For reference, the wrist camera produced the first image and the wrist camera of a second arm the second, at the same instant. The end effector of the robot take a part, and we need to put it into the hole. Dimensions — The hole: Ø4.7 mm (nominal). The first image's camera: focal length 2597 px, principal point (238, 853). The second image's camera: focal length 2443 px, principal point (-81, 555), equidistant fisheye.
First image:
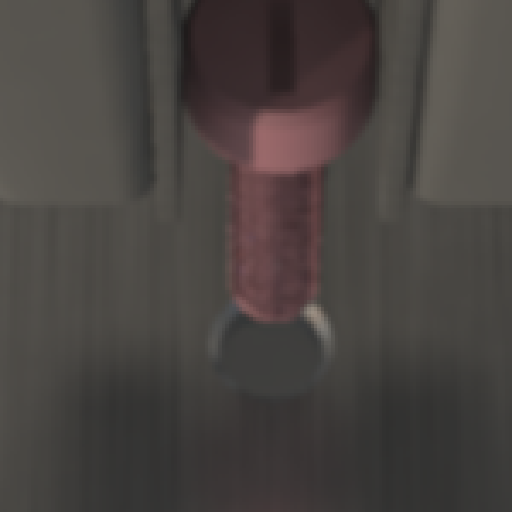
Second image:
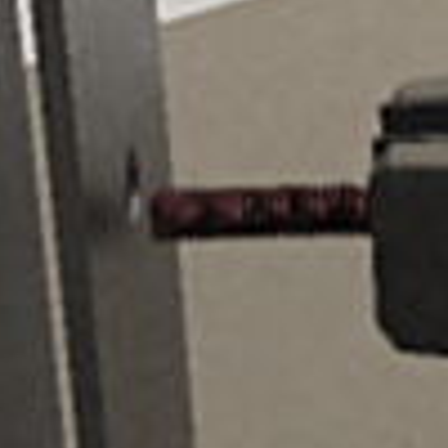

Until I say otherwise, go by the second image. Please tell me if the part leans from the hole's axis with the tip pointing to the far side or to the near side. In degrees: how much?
0°
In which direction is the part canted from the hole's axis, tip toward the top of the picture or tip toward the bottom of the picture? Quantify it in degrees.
0°
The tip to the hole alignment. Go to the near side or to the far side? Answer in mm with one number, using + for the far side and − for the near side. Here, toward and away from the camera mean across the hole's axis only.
-0.5
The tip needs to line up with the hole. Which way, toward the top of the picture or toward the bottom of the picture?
up
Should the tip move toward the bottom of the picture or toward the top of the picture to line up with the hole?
up
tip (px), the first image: (274, 284)
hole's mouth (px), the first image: (270, 345)
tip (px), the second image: (153, 215)
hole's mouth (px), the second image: (132, 182)
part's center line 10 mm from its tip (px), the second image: (298, 211)
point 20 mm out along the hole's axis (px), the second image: (426, 174)
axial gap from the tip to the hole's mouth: 1.2 mm
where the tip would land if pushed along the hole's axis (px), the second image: (135, 216)
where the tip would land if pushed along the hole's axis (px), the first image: (274, 297)
